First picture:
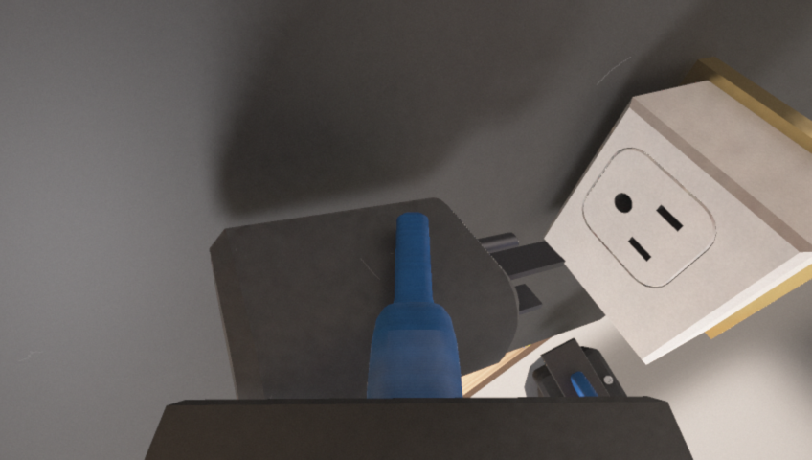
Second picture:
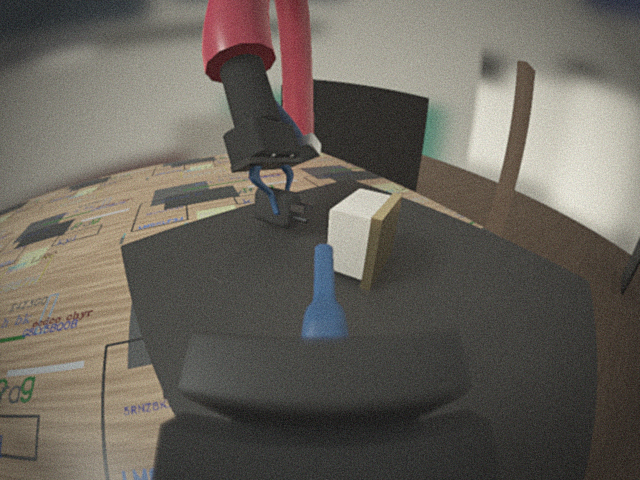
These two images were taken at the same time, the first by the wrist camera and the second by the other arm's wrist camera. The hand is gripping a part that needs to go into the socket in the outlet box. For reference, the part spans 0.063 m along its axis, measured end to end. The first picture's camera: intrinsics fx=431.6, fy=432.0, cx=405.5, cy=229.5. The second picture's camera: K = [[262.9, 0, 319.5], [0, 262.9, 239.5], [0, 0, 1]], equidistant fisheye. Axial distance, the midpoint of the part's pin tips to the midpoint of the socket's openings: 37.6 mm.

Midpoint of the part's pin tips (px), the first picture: x=529, y=259
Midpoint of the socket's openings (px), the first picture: x=639, y=219
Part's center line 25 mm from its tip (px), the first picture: x=430, y=283
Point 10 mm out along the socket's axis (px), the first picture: x=611, y=229
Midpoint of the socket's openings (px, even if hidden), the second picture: x=345, y=226
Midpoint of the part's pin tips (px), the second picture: x=308, y=214
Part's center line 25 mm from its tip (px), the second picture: x=287, y=209
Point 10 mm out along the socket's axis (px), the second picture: x=334, y=223
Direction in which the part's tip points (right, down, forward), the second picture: [0.82, 0.26, -0.50]
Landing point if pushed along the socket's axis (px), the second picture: x=346, y=225
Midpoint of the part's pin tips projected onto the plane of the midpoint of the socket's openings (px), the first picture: x=644, y=215
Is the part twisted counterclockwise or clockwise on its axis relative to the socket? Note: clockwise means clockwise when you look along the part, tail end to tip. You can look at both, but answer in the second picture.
Counterclockwise
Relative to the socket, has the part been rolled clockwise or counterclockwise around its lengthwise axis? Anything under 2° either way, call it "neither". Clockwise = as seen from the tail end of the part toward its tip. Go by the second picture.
Counterclockwise
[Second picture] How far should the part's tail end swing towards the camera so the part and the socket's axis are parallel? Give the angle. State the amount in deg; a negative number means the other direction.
7
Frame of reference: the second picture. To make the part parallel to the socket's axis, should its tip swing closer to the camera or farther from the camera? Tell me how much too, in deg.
7° farther
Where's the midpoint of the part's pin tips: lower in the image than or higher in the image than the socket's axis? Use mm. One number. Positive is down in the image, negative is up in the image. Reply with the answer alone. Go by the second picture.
-1
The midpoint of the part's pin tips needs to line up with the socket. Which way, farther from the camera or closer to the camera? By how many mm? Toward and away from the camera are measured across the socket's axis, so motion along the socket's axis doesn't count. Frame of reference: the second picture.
2 mm closer
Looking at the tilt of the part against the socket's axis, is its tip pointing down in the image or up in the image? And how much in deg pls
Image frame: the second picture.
0°
